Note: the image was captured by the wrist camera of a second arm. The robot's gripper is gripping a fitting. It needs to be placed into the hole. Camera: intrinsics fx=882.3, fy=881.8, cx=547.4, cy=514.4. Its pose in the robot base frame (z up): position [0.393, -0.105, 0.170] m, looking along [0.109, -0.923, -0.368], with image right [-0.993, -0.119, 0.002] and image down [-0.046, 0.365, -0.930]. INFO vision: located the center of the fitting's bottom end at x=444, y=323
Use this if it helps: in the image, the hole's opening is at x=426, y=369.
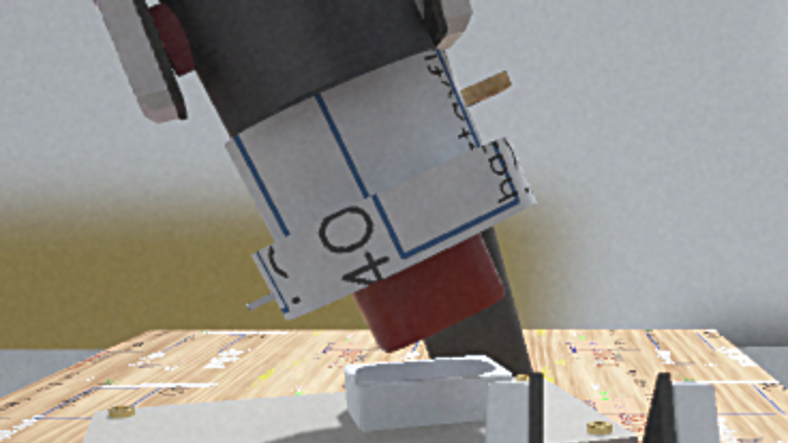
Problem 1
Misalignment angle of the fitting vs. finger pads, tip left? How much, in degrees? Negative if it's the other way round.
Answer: -7.6
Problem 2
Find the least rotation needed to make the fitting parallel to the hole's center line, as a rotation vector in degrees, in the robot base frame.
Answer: [3, -23, 0]
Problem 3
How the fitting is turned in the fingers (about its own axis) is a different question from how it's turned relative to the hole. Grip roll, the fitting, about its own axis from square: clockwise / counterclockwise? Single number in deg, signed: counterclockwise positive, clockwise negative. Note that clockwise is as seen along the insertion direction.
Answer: -0.3
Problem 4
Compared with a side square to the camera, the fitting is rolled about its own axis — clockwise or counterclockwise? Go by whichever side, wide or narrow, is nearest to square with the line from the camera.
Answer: counterclockwise
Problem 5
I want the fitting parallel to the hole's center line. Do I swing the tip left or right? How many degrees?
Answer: left, 23.6 degrees
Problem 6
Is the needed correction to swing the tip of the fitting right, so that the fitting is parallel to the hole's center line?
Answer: no
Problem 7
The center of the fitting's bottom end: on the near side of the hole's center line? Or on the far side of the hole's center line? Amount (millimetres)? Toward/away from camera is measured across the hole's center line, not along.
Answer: near side, 4.8 mm
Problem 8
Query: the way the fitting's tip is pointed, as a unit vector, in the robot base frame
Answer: [-0.40, -0.06, -0.92]
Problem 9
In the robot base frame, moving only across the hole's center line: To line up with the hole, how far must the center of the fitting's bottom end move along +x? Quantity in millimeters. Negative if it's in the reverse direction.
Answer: 4.9
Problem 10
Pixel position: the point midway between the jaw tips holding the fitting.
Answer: x=312, y=77
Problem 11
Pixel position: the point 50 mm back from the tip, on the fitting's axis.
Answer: x=318, y=59
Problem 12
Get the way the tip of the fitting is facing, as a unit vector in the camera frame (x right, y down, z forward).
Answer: [0.40, 0.85, 0.35]
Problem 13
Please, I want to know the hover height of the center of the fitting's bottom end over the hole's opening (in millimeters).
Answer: 9.8 mm
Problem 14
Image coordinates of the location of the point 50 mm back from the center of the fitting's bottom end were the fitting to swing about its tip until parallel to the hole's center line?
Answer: x=432, y=33
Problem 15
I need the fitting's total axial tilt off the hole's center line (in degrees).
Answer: 23.7 degrees
